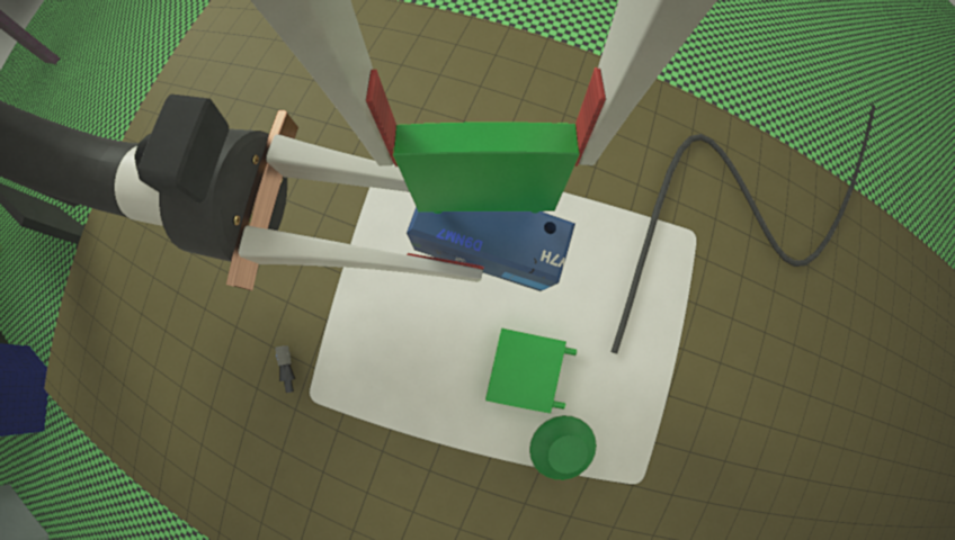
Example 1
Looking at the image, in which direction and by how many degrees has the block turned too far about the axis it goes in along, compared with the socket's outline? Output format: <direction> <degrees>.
counterclockwise 18
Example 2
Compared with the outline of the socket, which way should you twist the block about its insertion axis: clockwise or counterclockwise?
Twist it clockwise.
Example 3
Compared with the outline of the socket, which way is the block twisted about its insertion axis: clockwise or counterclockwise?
It's twisted counterclockwise.
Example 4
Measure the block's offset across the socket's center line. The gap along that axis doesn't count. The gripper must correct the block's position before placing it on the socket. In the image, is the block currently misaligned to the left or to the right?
To the left
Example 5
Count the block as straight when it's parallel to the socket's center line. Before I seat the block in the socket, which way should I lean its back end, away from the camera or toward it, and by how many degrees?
Toward the camera, by 2 degrees.
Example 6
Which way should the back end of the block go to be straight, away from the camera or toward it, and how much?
Toward the camera, 2 degrees.
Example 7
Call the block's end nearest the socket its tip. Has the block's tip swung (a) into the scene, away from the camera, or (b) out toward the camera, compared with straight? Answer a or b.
b
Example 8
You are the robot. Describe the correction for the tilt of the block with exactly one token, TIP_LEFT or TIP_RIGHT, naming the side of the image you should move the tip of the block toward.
TIP_LEFT
